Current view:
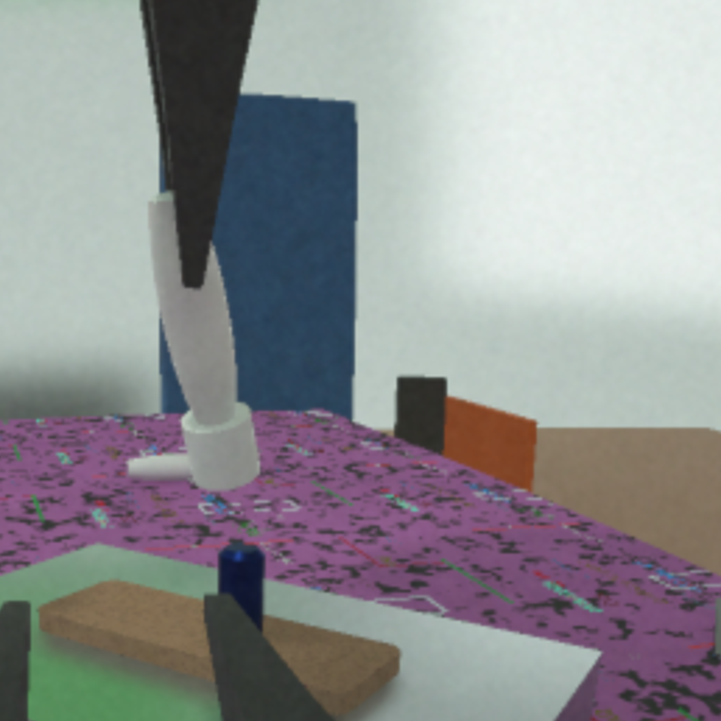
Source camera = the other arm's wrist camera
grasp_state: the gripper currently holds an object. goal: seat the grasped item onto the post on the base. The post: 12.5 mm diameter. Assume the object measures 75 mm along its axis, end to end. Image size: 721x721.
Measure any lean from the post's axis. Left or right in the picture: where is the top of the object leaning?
Left

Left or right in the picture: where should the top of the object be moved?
Right

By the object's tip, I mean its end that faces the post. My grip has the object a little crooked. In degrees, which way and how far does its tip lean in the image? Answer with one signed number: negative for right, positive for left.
-10°

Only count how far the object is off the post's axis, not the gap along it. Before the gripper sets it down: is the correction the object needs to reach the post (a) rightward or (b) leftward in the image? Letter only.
a

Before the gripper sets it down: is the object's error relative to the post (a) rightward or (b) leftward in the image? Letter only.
b

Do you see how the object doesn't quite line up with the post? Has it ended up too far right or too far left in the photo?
It's ended up too far left.

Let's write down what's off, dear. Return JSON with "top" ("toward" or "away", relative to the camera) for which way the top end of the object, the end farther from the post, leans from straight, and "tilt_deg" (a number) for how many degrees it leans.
{"top": "toward", "tilt_deg": 17}

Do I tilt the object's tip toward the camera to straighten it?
Yes.
